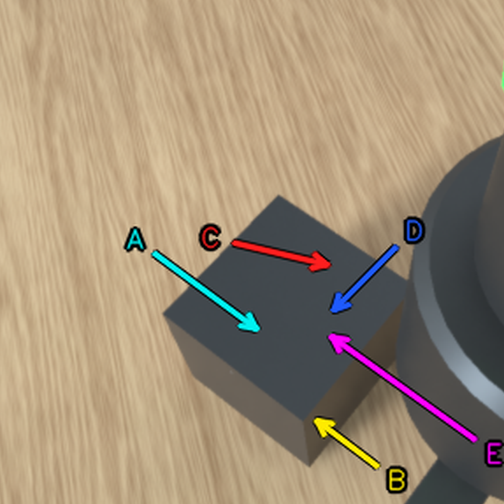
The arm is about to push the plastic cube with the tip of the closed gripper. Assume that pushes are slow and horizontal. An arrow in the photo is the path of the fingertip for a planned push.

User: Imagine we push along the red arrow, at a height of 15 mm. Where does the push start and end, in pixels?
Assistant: From [234, 242] to [327, 264]

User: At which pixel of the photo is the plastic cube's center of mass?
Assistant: [294, 334]

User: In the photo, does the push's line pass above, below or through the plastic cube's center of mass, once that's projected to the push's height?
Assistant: Above it

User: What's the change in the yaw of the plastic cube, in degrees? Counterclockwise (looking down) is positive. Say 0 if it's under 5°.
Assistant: -37
